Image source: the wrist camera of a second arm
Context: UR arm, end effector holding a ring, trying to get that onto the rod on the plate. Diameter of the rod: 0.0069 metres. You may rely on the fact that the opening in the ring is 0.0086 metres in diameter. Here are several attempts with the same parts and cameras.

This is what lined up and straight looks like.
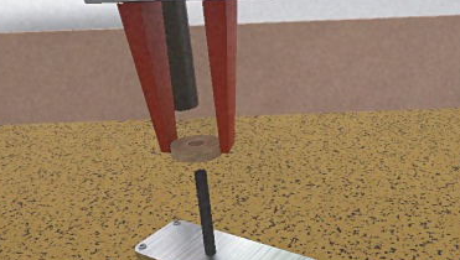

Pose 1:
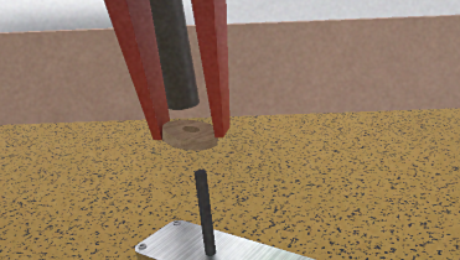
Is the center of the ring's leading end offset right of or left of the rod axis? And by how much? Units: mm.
Left, 2.8 mm
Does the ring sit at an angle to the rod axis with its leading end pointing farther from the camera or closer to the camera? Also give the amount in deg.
Farther, 3 deg
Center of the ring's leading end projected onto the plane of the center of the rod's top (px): (195, 177)

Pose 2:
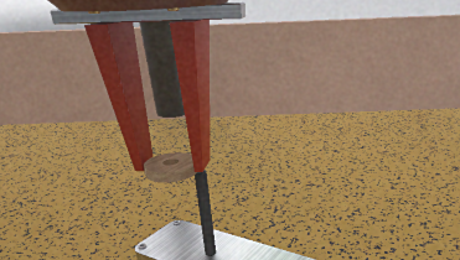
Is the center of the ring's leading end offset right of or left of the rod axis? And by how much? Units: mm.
Left, 14.7 mm
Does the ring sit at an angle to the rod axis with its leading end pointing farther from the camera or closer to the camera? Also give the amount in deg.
0 deg
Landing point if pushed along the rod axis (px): (173, 176)

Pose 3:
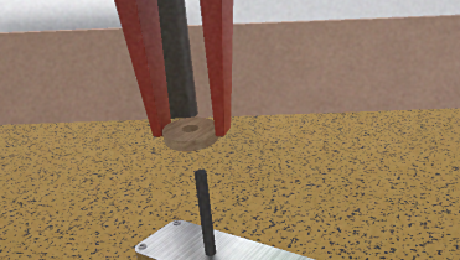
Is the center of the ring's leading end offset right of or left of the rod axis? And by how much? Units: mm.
Left, 2.1 mm
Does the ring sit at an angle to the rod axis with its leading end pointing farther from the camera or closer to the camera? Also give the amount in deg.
Farther, 7 deg
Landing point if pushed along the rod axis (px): (196, 176)

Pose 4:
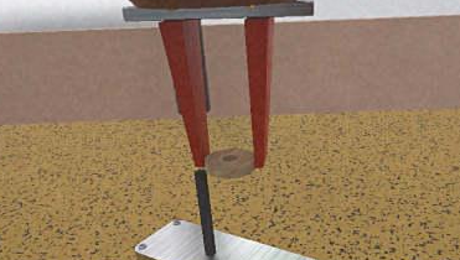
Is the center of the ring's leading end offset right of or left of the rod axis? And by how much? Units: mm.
Right, 16.9 mm
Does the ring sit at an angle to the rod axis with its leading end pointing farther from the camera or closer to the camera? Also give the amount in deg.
Farther, 1 deg
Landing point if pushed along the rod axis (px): (231, 172)

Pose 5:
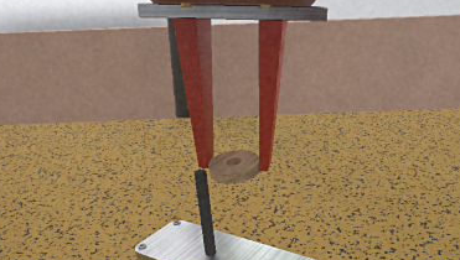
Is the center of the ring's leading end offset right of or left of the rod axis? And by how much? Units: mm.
Right, 19.0 mm
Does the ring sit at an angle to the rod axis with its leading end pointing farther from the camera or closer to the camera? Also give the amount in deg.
Farther, 4 deg
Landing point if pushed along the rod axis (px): (235, 173)

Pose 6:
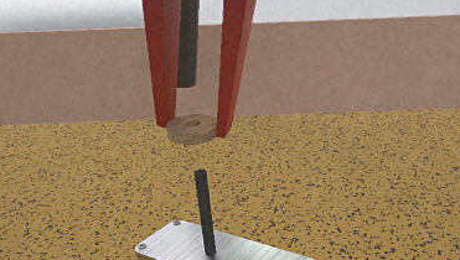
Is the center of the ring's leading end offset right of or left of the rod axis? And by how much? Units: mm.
Left, 0.7 mm
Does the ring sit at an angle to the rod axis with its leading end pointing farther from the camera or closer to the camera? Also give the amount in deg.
Farther, 5 deg
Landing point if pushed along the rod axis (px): (198, 168)

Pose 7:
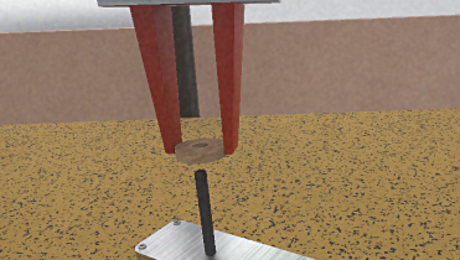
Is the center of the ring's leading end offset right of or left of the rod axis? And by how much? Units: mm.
Right, 2.0 mm
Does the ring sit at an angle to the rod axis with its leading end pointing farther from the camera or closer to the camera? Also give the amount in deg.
Closer, 3 deg
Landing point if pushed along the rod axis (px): (203, 169)
